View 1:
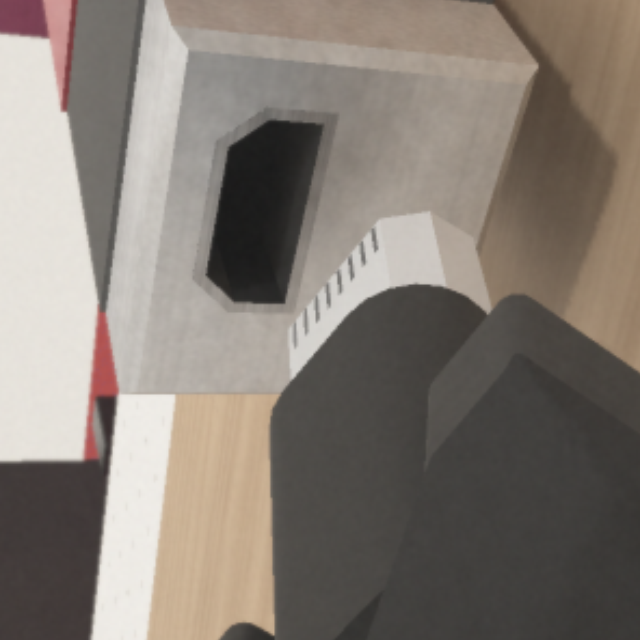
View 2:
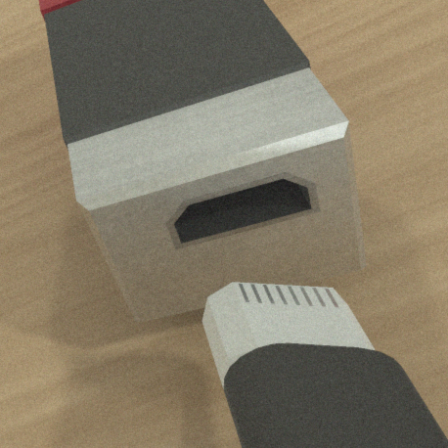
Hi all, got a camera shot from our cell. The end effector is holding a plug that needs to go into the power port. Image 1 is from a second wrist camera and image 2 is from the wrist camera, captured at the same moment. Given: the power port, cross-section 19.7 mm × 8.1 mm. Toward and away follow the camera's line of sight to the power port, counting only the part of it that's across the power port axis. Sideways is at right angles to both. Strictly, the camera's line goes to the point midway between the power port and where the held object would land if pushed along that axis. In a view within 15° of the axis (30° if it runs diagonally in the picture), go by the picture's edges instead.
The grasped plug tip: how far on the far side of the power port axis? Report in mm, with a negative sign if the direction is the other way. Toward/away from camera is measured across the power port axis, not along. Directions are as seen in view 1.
+3.6
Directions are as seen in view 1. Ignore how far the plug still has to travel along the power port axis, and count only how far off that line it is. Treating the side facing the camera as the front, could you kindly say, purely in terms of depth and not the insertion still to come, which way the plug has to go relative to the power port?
Toward the front
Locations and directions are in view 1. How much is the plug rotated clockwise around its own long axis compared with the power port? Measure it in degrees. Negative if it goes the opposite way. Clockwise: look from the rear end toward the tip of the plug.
+24
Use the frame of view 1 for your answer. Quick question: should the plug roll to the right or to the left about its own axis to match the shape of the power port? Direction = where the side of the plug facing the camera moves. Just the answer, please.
Left
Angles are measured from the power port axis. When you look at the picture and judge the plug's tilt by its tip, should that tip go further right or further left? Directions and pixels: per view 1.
The tip should go further left.
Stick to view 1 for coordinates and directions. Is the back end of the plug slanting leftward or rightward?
It slants leftward.
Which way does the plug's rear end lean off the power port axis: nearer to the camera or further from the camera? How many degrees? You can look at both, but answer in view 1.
Nearer, 5°
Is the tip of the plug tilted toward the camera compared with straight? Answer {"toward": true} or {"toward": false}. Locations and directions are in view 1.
{"toward": false}
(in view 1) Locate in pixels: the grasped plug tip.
(369, 294)
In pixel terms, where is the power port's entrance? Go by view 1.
(260, 215)
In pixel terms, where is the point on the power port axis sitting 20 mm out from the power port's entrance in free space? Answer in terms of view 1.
(307, 350)
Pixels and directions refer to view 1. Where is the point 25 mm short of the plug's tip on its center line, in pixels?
(396, 491)
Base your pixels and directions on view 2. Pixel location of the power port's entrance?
(239, 209)
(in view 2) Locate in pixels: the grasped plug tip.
(275, 304)
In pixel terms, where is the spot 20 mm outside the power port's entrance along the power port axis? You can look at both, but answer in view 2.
(292, 327)
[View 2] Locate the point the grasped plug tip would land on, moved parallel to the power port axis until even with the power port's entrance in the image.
(247, 240)
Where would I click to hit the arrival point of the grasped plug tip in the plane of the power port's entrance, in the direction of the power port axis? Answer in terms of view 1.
(338, 220)
